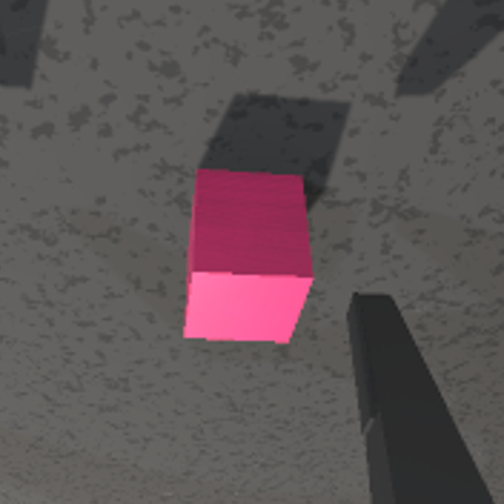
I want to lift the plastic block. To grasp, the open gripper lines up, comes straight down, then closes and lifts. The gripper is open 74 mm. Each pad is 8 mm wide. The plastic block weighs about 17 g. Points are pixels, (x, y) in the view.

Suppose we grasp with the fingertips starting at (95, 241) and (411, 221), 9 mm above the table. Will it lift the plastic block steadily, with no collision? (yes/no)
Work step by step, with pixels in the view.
Way in: clear.
The fingers overlap it by 19 mm from their tips.
Width at the pads: 26 mm
Once gripped, the pads press on it about 10° from head-on.
Weight: about 17 g
Center of mass: (243, 258), 2 mm horizontally from the middle of where it's gripped
The pads can hold that.
Answer: yes
